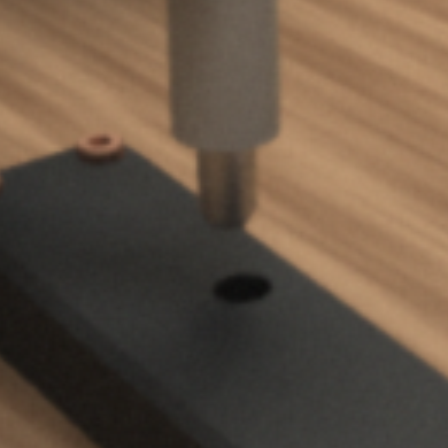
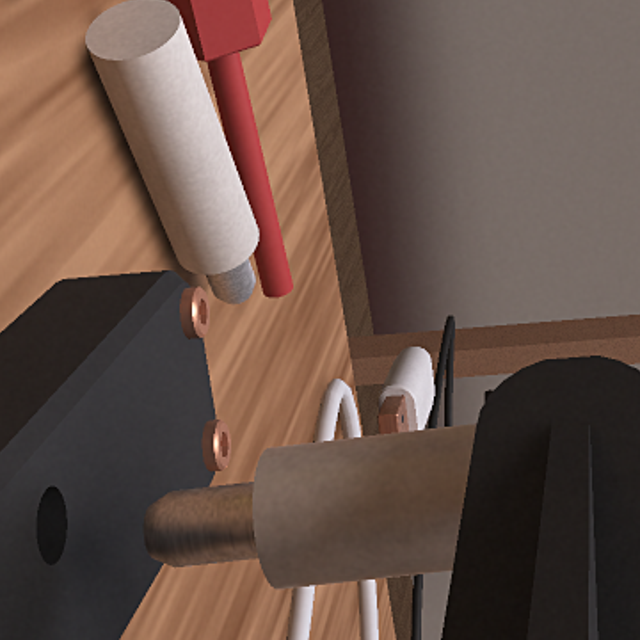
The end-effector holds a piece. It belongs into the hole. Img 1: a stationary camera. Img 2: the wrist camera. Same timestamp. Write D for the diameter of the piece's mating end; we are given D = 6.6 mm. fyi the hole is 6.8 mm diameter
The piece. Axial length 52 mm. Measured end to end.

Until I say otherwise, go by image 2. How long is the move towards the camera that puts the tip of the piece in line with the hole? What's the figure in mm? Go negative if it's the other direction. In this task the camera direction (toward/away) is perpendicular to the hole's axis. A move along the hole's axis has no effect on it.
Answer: +1

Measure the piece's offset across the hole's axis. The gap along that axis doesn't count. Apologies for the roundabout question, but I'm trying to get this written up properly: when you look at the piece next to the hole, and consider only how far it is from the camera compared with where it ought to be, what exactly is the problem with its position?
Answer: It's too far from the camera

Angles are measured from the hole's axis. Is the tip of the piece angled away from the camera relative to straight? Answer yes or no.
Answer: yes

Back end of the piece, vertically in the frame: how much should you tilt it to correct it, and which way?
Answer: 2°, down

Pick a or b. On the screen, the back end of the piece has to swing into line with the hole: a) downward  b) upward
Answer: a

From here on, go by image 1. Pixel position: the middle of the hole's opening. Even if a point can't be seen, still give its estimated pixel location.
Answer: [242, 288]

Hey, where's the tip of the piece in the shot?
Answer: [228, 221]

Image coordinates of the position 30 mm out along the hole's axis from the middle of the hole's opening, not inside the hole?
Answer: [226, 44]

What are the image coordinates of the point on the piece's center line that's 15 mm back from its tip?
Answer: [225, 96]

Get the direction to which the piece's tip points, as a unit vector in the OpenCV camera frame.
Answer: [-0.01, 0.93, 0.35]

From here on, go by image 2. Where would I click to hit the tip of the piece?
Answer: [153, 531]

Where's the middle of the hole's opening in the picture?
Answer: [52, 525]

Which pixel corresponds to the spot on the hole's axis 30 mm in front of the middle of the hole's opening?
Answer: [386, 501]

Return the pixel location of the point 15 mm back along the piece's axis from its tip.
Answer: [318, 512]

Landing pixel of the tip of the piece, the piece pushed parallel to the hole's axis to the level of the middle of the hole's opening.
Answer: [55, 538]

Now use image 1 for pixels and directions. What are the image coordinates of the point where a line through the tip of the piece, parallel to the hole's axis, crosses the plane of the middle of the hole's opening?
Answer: [233, 292]

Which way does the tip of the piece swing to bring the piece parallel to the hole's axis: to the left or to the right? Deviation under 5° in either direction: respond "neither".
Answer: neither

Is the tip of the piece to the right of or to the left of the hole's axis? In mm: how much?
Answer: 1 mm left

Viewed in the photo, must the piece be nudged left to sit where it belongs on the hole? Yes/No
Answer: No
